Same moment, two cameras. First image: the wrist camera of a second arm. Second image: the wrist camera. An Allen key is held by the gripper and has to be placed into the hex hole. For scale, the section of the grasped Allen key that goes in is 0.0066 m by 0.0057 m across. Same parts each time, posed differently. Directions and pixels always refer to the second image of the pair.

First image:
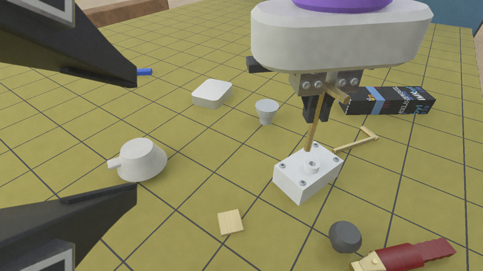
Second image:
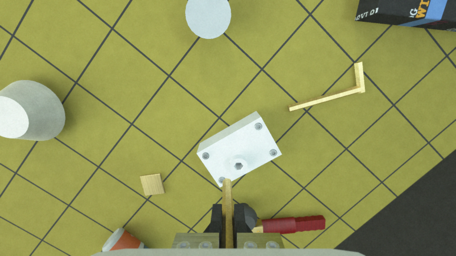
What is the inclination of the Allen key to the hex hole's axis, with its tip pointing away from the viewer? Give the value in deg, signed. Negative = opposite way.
0
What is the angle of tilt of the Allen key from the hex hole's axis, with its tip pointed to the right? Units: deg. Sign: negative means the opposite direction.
1
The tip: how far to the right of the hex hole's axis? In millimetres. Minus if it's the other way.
-9.8
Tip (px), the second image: (227,181)
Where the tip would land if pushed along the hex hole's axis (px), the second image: (226,168)
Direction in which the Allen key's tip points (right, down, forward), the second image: [-0.01, -0.28, 0.96]

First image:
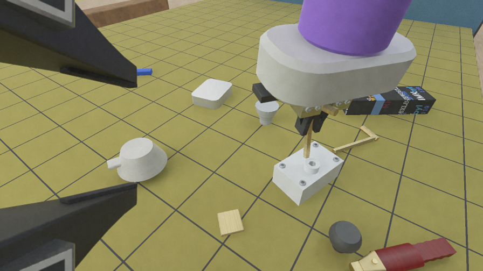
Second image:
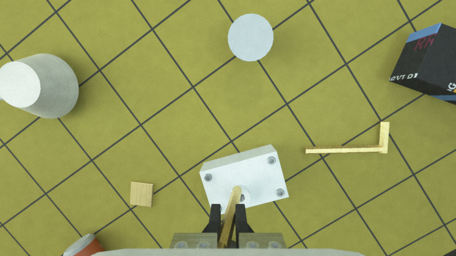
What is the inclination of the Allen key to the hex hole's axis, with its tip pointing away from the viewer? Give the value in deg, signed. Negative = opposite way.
2
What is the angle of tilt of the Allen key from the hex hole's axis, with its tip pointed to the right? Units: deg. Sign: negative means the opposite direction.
7
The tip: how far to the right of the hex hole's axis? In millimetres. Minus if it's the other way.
-2.0
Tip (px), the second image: (237,189)
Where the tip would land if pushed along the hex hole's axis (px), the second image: (237,187)
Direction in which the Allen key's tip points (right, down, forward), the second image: [0.16, -0.12, 0.98]
